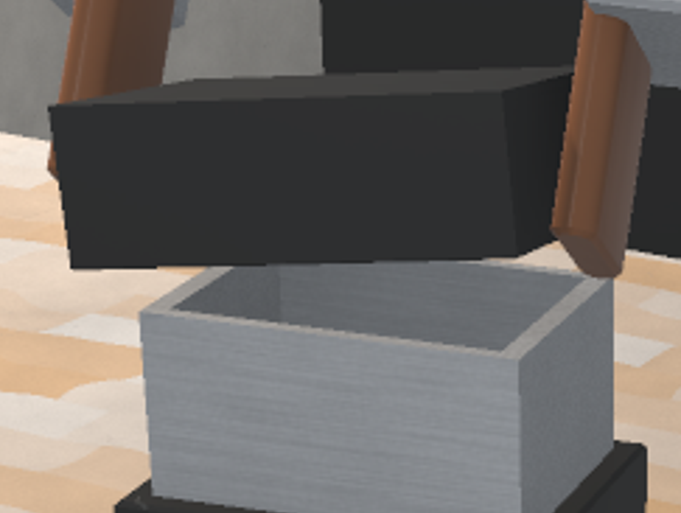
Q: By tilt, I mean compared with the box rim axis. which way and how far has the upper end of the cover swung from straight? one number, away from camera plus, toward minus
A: +10°

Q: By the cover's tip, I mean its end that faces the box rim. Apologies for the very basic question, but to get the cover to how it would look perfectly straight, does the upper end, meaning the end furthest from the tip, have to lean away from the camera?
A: No

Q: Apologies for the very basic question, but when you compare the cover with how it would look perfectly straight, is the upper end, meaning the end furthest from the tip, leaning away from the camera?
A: Yes

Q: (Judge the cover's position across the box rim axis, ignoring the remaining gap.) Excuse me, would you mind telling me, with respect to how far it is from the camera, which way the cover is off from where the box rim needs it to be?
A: Too near the camera

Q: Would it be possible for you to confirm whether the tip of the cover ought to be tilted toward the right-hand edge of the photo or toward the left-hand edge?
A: It ought to be tilted toward the left-hand edge.

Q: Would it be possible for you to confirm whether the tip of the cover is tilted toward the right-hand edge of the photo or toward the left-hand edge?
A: It is tilted toward the right-hand edge.

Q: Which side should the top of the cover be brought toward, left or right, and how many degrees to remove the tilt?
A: Right, 4°

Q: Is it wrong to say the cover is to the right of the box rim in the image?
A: Yes
